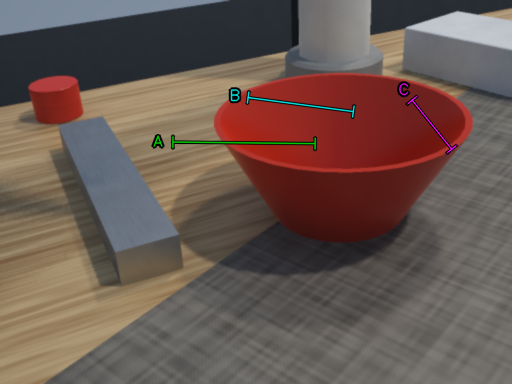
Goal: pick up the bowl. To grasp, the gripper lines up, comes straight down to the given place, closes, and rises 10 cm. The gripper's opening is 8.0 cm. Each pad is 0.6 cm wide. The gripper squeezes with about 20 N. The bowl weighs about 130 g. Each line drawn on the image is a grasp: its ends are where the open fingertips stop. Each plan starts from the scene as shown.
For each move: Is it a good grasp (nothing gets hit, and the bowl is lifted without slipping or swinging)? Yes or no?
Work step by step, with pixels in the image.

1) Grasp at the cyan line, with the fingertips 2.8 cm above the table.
Open fingertips: (248, 97) and (353, 111)
Way in: clear.
Between the pads: nothing. They close 0.8 cm to the side of it.
Answer: No

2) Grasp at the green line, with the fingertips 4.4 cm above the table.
Open fingertips: (172, 142) and (315, 143)
Way in: clear.
The fingers overlap it by 1.4 cm from their tips.
Width at the pads: 1.2 cm
Once gripped, the pads press on it about 15° from head-on.
Weight: about 130 g
Center of mass: (338, 167), 6.4 cm horizontally from the middle of where it's gripped
That's more twist than the pads can resist.
Answer: No
